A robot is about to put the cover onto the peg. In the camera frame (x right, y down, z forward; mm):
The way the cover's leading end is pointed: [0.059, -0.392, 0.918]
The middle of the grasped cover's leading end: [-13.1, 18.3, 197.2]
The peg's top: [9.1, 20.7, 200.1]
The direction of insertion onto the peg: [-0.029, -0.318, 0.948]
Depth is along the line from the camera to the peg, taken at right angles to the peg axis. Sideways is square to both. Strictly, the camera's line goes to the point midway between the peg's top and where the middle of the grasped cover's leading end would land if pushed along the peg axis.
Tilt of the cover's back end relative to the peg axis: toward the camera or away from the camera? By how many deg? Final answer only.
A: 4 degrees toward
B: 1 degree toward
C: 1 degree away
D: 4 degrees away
D
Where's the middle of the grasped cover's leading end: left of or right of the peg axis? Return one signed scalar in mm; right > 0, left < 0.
-22
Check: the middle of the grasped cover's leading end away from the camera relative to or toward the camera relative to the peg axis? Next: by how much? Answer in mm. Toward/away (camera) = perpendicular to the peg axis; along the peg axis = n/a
toward, 4 mm
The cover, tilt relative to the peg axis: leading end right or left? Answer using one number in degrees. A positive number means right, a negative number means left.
5
